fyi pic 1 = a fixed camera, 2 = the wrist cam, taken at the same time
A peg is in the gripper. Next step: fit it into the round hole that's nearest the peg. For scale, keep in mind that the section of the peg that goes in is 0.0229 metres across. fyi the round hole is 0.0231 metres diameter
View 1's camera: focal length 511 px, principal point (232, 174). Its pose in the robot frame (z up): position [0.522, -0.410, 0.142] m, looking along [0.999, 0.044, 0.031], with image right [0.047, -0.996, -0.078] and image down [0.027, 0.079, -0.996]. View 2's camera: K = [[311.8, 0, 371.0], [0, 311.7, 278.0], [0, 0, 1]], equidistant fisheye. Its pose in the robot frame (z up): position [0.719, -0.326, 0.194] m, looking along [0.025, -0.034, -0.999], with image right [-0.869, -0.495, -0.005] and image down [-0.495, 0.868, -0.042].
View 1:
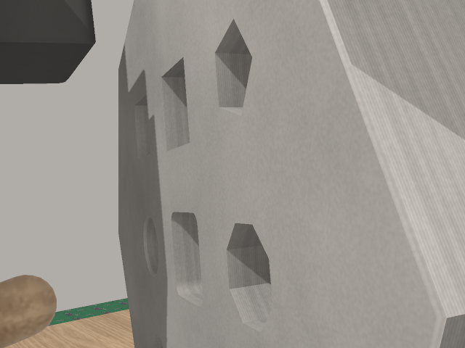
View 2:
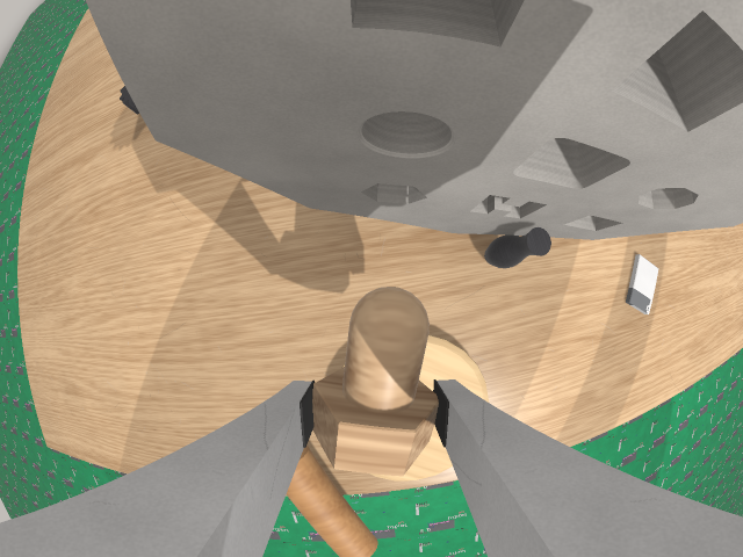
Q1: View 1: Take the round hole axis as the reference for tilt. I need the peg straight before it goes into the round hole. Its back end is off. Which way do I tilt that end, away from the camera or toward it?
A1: Toward the camera.
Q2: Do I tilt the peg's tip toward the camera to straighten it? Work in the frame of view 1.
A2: No.
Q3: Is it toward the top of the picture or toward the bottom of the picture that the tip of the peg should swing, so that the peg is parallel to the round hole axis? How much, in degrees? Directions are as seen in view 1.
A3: 14.4 degrees down
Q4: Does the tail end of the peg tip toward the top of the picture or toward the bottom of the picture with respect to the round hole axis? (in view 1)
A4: down
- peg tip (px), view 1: (54, 294)
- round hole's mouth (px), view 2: (406, 138)
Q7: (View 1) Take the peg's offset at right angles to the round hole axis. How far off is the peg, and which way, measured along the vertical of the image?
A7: 13.9 mm toward the bottom
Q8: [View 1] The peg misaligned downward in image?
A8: Yes
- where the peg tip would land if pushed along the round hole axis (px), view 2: (403, 159)
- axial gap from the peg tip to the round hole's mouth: 38.2 mm
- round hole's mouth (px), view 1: (150, 245)
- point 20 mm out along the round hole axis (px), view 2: (402, 211)
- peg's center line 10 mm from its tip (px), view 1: (27, 304)
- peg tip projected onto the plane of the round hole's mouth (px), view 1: (153, 279)
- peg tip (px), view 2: (395, 288)
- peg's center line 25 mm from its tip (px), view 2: (382, 368)
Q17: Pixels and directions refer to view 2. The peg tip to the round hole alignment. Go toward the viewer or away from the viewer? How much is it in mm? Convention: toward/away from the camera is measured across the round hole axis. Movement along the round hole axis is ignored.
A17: 13.9 mm toward
